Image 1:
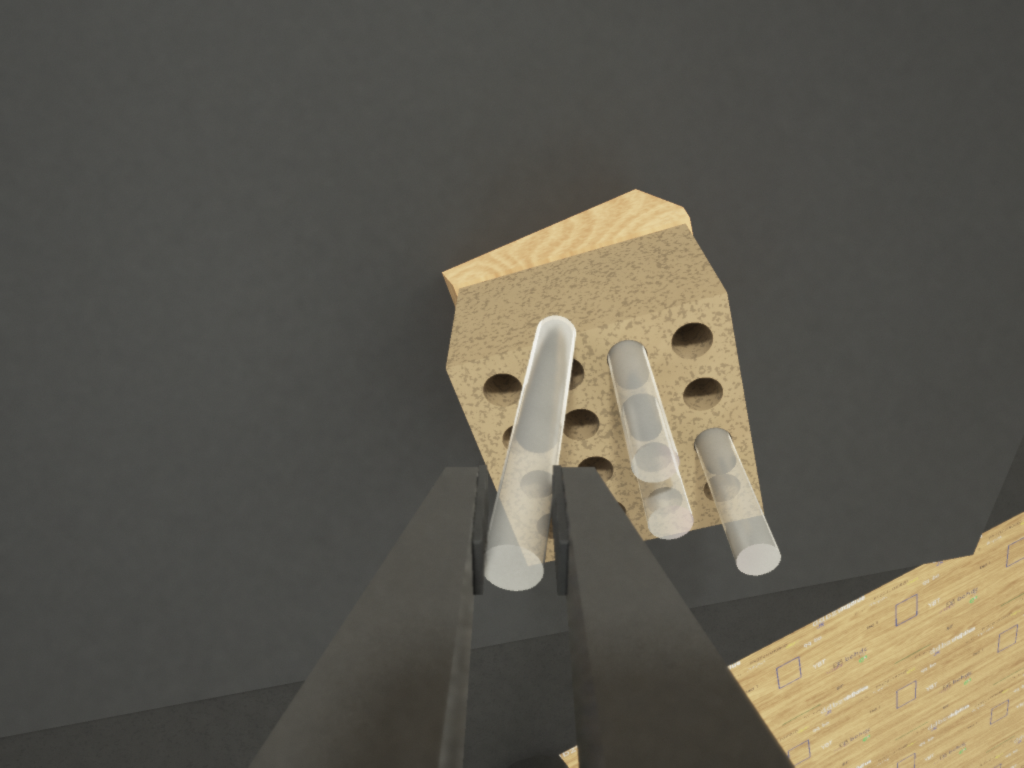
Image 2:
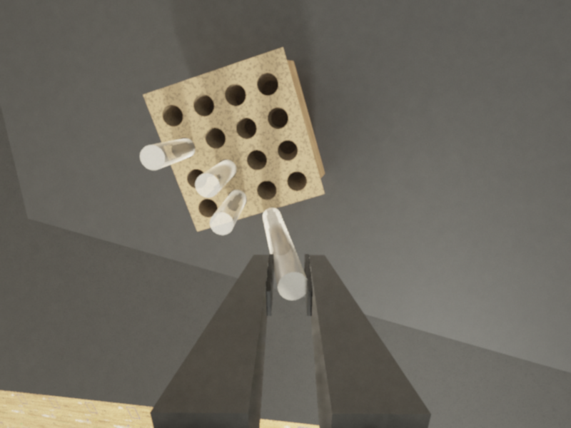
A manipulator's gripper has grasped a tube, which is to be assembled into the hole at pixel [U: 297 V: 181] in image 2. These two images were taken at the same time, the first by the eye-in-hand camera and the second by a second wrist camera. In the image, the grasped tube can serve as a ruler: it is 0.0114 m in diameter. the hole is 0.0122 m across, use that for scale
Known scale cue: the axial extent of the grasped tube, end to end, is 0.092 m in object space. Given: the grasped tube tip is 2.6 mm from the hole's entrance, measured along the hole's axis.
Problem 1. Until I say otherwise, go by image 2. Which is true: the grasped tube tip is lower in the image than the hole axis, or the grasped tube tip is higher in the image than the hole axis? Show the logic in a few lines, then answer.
Tip at (271, 216), hole at (297, 181)
Gap along the axis ≈ 2.6 mm
Pushed straight in, it lands at (271, 215)
Its miss has a component of 33.8 px down in the image
Scale that way ≈ 1.58 px/mm
Offset = 33.8 / 1.58 = 21.4 mm
So: lower
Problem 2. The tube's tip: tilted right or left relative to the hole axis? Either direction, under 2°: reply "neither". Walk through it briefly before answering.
Tip at (271, 216)
50 mm back along its center line: (280, 244)
If it were straight, that would be at (266, 244)
The difference has a component of 13.8 px right
At about 2.08 px/mm, that's 13.8 / 2.08 = 6.6 mm
Its tail end leans asin(6.6 / 50) = 8° that way, so its tip points left
So: left
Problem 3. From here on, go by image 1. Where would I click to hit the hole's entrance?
(502, 390)
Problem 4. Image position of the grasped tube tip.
(556, 331)
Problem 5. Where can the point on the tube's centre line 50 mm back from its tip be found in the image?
(537, 432)
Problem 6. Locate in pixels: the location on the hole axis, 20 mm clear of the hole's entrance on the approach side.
(501, 428)
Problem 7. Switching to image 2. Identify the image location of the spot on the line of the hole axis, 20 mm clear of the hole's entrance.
(297, 187)
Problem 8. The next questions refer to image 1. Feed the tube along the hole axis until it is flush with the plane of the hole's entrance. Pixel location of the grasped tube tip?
(555, 327)
